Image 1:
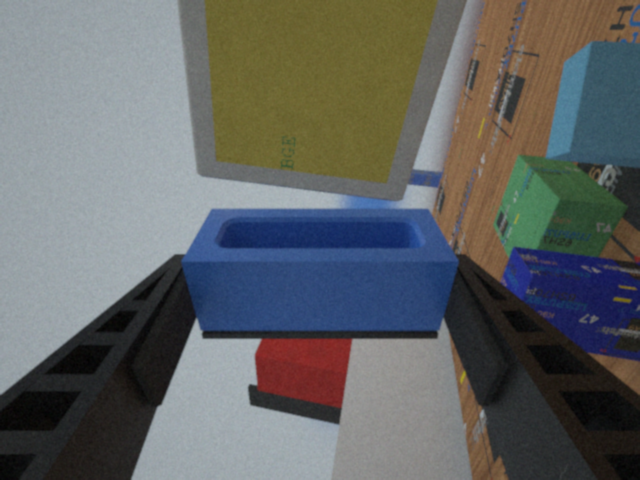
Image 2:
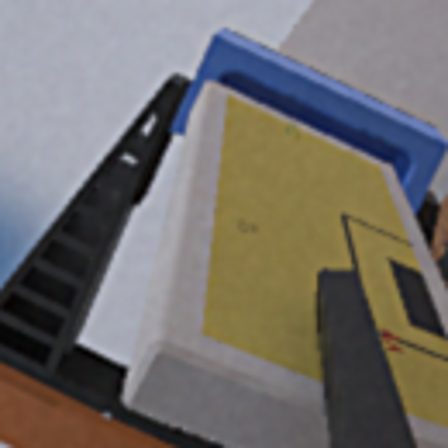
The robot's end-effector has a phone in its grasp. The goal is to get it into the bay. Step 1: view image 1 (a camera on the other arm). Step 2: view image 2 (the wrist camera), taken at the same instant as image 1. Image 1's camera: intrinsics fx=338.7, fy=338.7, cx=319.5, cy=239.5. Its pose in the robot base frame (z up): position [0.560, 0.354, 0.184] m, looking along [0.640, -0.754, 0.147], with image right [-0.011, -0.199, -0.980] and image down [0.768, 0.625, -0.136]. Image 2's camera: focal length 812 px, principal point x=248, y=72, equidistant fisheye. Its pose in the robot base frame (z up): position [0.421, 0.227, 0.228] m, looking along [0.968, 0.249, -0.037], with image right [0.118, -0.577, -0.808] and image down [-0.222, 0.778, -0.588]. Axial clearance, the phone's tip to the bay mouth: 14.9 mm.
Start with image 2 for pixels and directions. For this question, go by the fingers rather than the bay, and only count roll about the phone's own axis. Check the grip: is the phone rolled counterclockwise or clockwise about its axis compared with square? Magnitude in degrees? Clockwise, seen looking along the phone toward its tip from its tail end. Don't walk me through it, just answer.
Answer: clockwise, 24.0°

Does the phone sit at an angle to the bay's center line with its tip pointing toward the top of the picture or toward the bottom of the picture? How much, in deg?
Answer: up, 8.1°

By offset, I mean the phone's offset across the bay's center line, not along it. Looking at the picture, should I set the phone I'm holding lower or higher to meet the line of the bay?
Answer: lower

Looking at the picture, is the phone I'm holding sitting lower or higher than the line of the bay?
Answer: higher

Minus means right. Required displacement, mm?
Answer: -4 mm

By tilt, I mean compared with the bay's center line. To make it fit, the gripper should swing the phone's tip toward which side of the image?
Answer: Right

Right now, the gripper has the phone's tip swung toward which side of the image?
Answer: Left

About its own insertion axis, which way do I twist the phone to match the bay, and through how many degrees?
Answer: Counterclockwise, through 1.9 degrees.
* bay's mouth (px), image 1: x=320, y=231
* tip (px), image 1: x=302, y=180
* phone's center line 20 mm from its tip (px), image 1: x=310, y=98
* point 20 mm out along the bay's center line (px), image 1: x=320, y=161
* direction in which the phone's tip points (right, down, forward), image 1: [-0.12, 0.78, 0.62]
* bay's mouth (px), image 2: x=310, y=138
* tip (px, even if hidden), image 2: x=293, y=142
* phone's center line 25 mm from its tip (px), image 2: x=299, y=182
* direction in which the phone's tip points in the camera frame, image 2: [0.01, -0.25, 0.97]
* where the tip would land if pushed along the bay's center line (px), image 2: x=294, y=130
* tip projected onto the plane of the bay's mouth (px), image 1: x=303, y=231
